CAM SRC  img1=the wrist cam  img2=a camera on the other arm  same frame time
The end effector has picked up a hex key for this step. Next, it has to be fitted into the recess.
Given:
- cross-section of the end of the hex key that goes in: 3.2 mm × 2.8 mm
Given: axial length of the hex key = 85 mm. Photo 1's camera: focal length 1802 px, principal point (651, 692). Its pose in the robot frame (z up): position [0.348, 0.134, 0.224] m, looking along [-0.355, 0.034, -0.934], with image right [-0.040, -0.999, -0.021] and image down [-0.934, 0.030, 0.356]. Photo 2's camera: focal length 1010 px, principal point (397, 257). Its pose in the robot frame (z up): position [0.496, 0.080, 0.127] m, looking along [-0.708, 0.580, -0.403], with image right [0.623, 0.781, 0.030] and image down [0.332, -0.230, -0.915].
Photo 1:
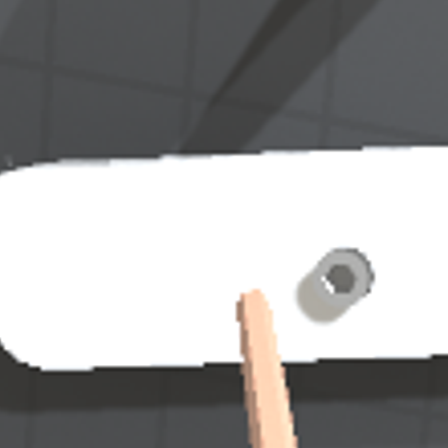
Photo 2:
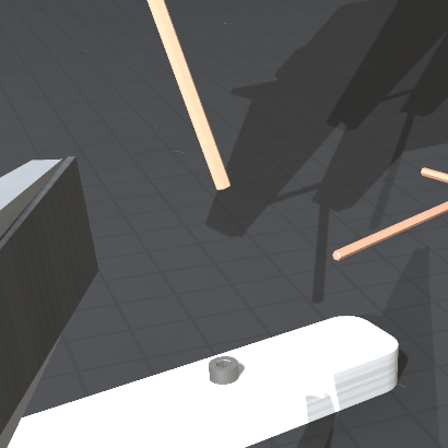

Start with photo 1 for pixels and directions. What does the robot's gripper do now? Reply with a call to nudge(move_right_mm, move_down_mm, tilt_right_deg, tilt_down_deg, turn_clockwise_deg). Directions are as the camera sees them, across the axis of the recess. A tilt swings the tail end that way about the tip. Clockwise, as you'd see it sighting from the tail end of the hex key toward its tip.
nudge(0.1, 3.7, -15, -8, 0)
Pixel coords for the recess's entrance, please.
(340, 279)
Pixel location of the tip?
(253, 304)
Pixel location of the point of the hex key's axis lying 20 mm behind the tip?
(263, 373)
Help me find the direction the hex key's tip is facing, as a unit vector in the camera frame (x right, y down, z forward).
[-0.23, -0.47, 0.85]
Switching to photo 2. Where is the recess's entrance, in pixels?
(223, 363)
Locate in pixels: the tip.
(223, 187)
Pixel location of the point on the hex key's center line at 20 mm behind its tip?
(190, 94)
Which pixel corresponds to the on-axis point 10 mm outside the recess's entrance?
(221, 323)
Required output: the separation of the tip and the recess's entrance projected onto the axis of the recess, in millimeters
42.8
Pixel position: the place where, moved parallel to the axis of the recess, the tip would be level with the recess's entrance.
(231, 370)
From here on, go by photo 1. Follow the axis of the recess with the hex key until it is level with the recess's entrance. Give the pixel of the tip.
(338, 246)
